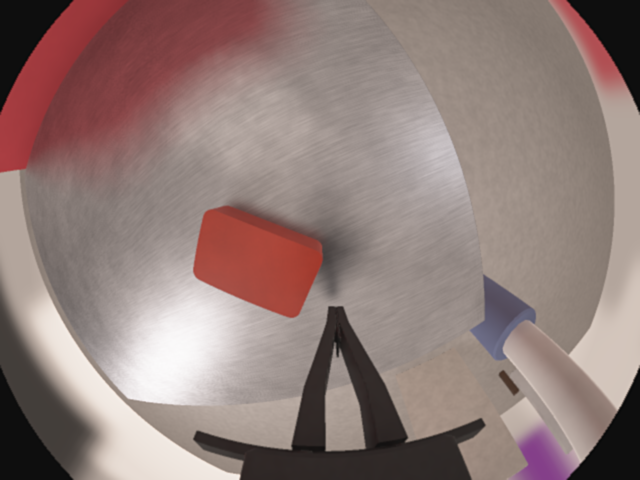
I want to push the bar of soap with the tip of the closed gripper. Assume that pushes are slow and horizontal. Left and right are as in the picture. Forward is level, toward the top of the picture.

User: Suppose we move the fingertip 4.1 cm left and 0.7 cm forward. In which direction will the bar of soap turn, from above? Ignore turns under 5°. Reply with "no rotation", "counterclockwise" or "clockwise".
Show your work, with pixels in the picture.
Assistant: The push goes from (335, 315) to (283, 308).
In the picture, it goes mostly left.
The center of mass is at (255, 260). Projected to the push's height, it's at (252, 264).
The push's line passes below the center of mass.
Pushing left, below the center of mass, turns it clockwise.
Answer: clockwise
